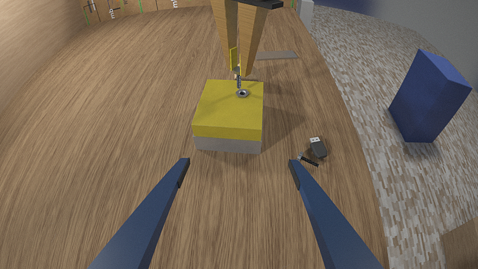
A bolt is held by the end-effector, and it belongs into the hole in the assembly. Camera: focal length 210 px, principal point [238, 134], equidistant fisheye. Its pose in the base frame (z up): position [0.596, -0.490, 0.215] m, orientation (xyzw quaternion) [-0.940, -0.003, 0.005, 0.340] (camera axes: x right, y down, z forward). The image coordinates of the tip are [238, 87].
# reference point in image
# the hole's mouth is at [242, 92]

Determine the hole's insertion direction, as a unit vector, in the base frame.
[0.00, 0.00, -1.00]
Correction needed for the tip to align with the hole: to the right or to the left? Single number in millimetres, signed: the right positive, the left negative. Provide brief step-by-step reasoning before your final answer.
Tip at [238, 87], hole at [242, 92]
Gap along the axis ≈ 5.9 mm
Pushed straight in, it lands at [239, 90]
Its miss has a component of 3.4 px to the left
Scale that way ≈ 0.73 px/mm
Offset = 3.4 / 0.73 = 4.7 mm
Final answer: 4.7
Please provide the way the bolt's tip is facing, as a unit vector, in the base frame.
[0.00, 0.00, -1.00]
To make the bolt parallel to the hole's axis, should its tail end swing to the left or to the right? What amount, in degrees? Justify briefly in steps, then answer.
Tip at [238, 87]
20 mm back along its center line: [238, 75]
If it were straight, that would be at [238, 75]
The difference has a component of 0.0 px to the right
At about 0.78 px/mm, that's 0.0 / 0.78 = 0.0 mm
Its tail end leans asin(0.0 / 20) = 0° that way
Final answer: 0°
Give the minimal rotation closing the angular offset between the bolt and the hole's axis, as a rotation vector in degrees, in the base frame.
[0, 0, 0]
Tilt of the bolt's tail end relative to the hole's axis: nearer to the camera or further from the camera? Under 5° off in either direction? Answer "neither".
neither
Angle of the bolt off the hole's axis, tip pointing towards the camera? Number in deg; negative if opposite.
0
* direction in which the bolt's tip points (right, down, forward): [0.01, 0.64, 0.77]
